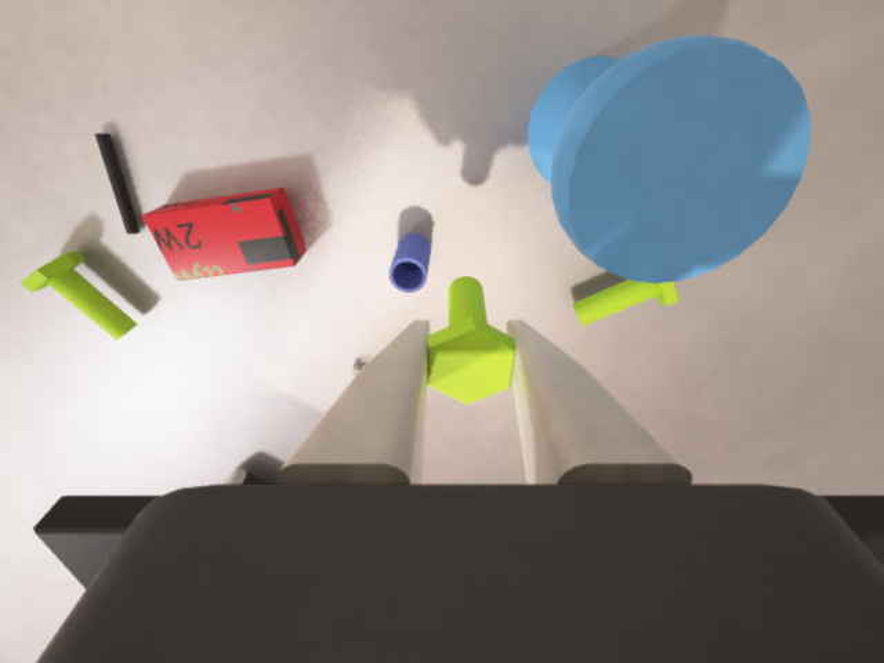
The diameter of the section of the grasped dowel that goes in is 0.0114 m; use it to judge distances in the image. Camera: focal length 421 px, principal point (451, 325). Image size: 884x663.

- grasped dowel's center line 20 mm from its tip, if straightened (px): (466, 324)
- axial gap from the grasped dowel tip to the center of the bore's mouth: 28.8 mm
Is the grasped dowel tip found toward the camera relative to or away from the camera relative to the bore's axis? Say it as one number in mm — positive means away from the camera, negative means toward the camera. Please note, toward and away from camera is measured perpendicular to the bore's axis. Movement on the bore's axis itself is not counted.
-11.0
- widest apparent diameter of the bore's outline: 31 px
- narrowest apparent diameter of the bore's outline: 27 px
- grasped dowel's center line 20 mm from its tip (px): (467, 324)
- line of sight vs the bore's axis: 26.4°
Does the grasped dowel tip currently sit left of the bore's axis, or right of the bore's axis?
right
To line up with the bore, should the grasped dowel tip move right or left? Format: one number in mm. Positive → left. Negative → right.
+21.2
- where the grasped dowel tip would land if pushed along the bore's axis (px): (465, 256)
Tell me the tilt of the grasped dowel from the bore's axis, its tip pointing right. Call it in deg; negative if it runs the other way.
-1.1
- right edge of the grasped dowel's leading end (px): (482, 293)
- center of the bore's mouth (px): (407, 275)
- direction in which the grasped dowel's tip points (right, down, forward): [0.00, -0.53, 0.85]
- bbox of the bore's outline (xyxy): [392, 261, 423, 289]
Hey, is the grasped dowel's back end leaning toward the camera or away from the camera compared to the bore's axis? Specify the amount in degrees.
toward, 0.2°
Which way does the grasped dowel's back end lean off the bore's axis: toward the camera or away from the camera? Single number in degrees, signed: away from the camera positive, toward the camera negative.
-0.2
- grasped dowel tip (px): (465, 291)
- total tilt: 1.1°
